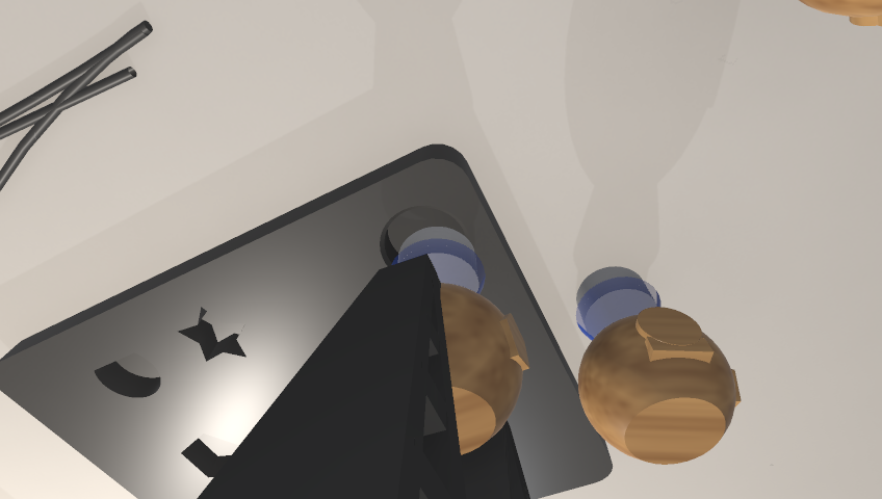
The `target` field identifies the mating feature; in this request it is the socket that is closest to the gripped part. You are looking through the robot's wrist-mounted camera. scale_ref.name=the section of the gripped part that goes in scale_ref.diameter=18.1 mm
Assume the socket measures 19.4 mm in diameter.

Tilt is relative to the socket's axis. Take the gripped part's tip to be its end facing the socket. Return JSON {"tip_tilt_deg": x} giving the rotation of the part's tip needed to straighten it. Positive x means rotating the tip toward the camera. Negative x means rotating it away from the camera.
{"tip_tilt_deg": -5}
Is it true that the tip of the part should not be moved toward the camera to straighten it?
Yes
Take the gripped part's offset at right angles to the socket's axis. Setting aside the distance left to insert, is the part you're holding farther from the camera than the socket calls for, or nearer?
Farther
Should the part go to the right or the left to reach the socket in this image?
The left
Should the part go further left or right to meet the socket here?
left
